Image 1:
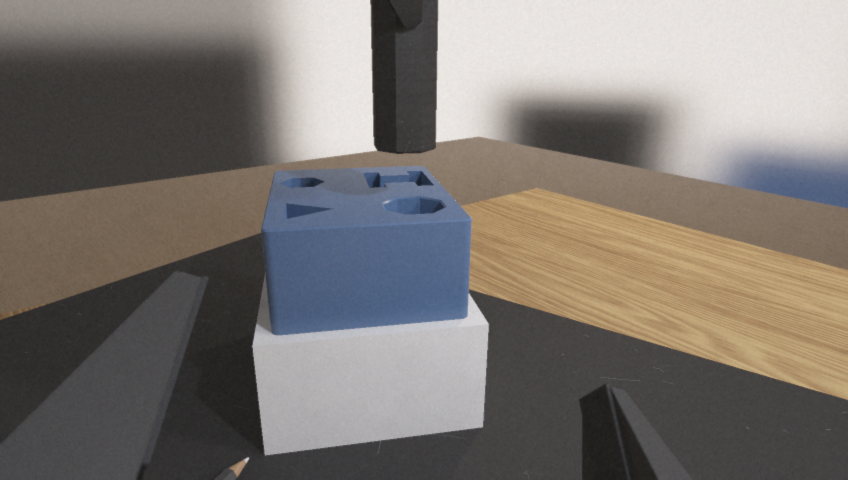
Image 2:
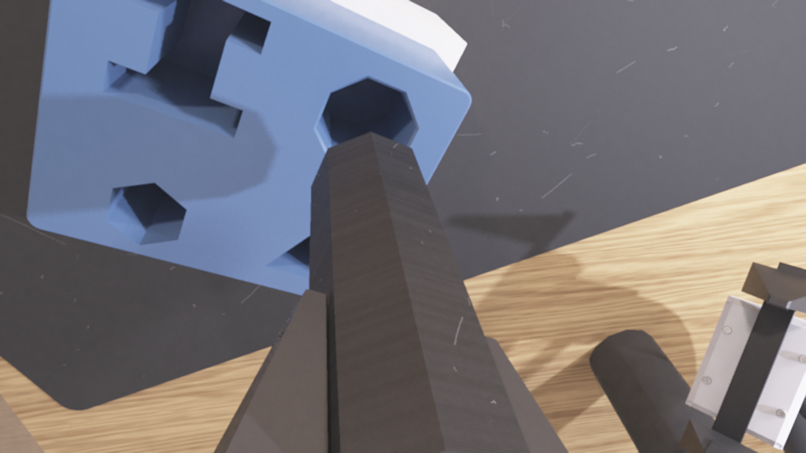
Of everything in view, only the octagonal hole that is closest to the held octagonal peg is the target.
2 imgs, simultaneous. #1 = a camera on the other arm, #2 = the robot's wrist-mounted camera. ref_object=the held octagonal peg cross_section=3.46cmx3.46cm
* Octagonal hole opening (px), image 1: (413, 204)
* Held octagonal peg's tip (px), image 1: (404, 148)
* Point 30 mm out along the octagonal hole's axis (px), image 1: (414, 155)
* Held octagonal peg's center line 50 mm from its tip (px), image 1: (404, 57)
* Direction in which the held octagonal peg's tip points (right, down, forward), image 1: [-0.01, 0.94, 0.35]
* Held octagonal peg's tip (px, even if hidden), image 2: (368, 183)
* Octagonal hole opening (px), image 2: (367, 128)
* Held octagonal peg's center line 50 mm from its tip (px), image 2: (386, 281)
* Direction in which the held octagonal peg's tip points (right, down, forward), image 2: [-0.14, -0.55, 0.83]
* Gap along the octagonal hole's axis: 34.6 mm
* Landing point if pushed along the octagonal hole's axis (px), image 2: (361, 141)
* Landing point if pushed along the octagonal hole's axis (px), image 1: (404, 205)
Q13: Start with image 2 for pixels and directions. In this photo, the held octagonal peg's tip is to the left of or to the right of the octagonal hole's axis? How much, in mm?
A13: Left, 3.2 mm
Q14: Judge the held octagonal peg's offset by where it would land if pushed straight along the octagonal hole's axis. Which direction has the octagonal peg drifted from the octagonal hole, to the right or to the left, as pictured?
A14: It has drifted to the left.
